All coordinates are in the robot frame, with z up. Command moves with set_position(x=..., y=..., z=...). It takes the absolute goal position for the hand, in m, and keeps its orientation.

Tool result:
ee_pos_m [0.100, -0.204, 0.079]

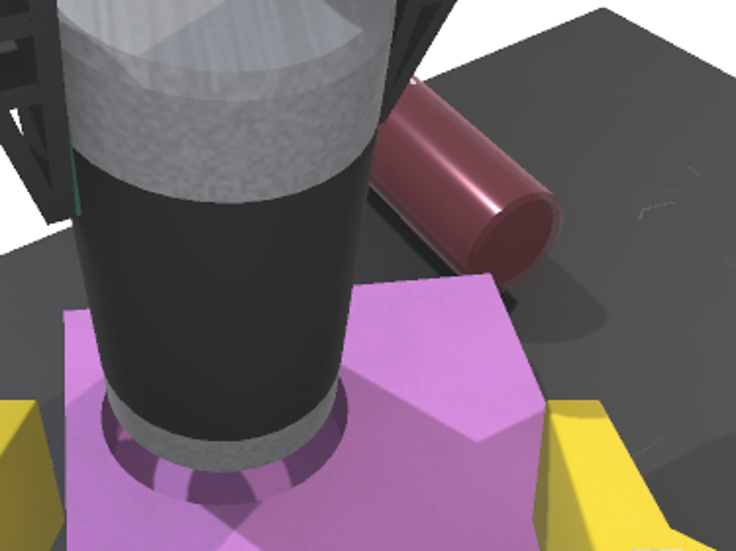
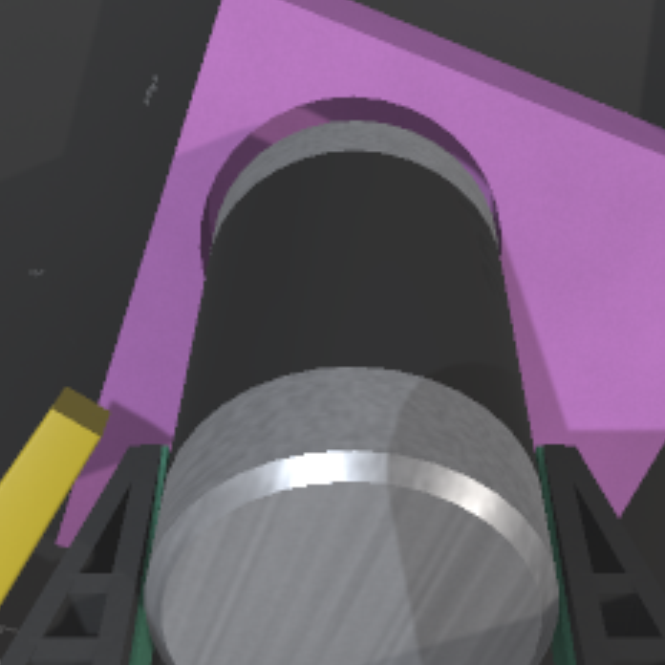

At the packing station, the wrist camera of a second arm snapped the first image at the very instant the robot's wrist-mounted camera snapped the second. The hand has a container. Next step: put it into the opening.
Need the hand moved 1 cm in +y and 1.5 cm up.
set_position(x=0.100, y=-0.194, z=0.094)
